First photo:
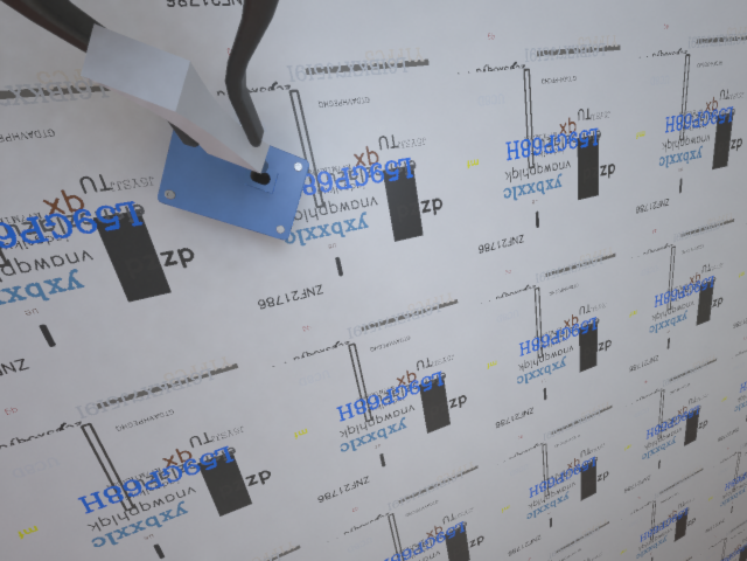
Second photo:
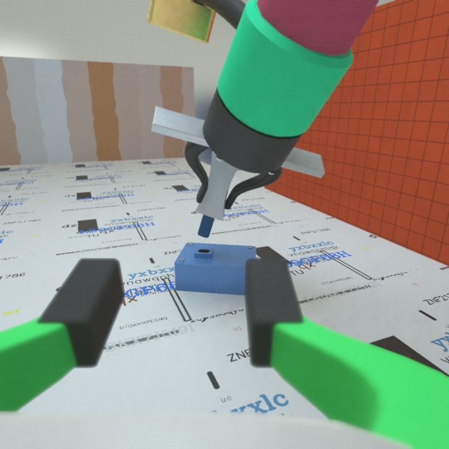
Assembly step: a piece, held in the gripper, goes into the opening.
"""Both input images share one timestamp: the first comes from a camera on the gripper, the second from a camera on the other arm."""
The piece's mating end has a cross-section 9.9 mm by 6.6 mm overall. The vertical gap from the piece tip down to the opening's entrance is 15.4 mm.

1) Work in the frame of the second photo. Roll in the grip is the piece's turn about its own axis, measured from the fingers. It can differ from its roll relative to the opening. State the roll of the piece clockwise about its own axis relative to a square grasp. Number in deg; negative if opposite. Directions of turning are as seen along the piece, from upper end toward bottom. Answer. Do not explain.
20
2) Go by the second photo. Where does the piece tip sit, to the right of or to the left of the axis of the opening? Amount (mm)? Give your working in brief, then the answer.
Bottom at (203, 235), opening at (204, 251)
Gap along the axis ≈ 15.4 mm
Pushed straight in, it lands at (203, 252)
Its miss has a component of 0.7 px left
Scale that way ≈ 1.18 px/mm
Offset = 0.7 / 1.18 = 0.6 mm
So: left, 0.6 mm
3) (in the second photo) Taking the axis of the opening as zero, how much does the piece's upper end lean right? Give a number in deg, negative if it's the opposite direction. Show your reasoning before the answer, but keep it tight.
Bottom at (203, 235)
50 mm back along its center line: (220, 178)
If it were straight, that would be at (202, 175)
The difference has a component of 17.9 px right
At about 1.28 px/mm, that's 17.9 / 1.28 = 14.0 mm
Its upper end leans asin(14.0 / 50) = 16° that way, so its bottom points left
So: 16
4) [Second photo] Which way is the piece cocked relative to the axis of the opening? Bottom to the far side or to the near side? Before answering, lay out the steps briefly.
If it were straight, the piece would be seen about 69° from end-on
It's seen about 66° from end-on
Its upper end leans 69 - 66 = 3° to the near side, so its bottom points to the far side
So: far side
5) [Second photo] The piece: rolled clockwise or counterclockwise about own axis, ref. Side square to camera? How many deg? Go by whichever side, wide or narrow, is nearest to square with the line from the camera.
Hard to tell from this view: probably between 39° clockwise and 0°. I'd look again from closer, or from another side.
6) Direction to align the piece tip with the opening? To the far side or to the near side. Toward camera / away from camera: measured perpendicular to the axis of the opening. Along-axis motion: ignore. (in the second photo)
far side
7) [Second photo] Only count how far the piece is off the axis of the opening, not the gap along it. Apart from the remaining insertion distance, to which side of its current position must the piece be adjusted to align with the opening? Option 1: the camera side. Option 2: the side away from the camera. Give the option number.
2
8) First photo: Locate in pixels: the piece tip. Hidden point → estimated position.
(258, 165)
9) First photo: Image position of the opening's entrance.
(260, 177)
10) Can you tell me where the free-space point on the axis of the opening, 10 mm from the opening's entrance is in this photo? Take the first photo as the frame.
(258, 173)
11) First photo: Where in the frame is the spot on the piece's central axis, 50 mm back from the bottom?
(189, 110)
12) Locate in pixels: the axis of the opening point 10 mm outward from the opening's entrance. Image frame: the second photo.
(203, 240)
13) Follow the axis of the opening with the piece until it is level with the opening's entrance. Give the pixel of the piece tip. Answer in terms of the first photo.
(262, 170)
